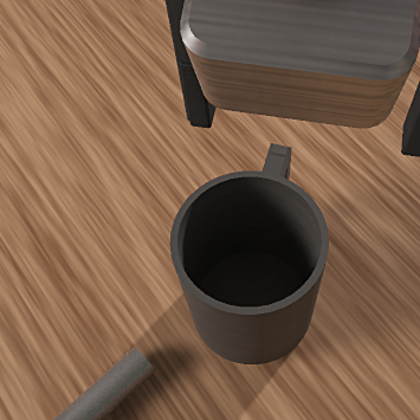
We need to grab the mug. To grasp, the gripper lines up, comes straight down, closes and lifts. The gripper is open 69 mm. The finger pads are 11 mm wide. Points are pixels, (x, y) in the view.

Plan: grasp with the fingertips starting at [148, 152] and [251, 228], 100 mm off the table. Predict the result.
The fingers miss it, and close on air.
